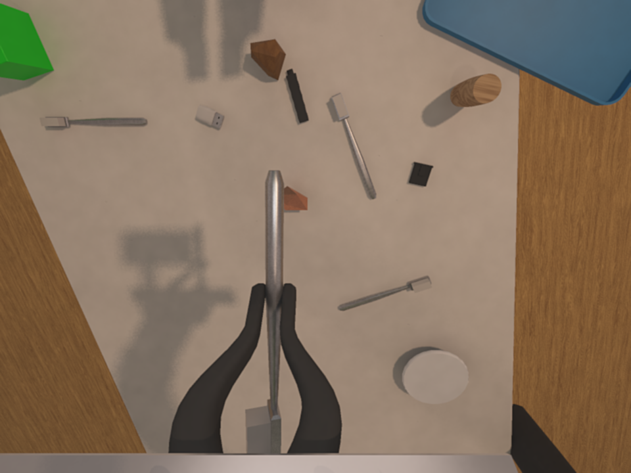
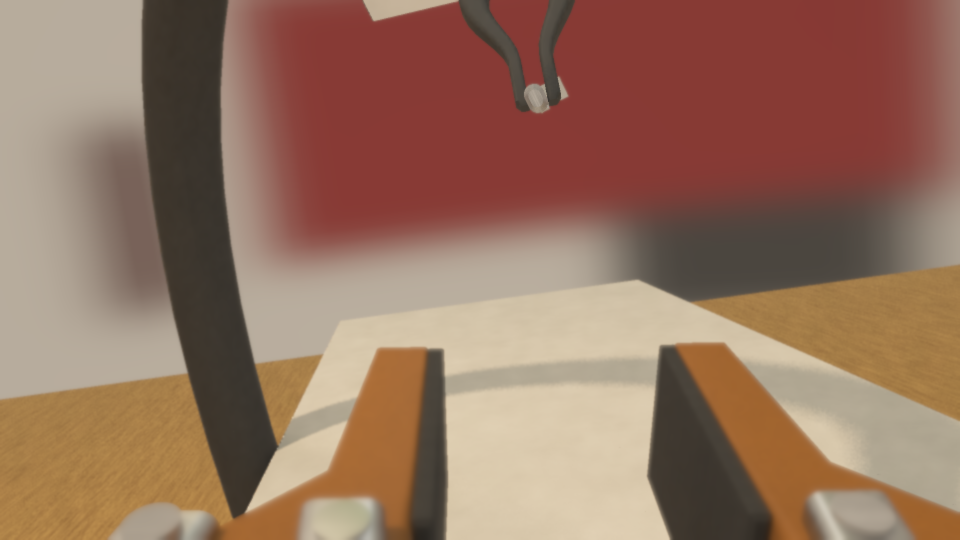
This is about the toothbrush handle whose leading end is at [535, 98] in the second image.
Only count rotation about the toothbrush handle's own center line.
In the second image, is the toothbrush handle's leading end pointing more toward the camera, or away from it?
toward

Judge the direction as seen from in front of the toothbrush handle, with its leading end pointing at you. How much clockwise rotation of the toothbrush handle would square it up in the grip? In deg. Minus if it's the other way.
16

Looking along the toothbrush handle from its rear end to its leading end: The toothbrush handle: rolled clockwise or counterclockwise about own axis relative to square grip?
clockwise

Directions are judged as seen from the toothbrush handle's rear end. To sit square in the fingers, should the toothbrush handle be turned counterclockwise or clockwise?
counterclockwise
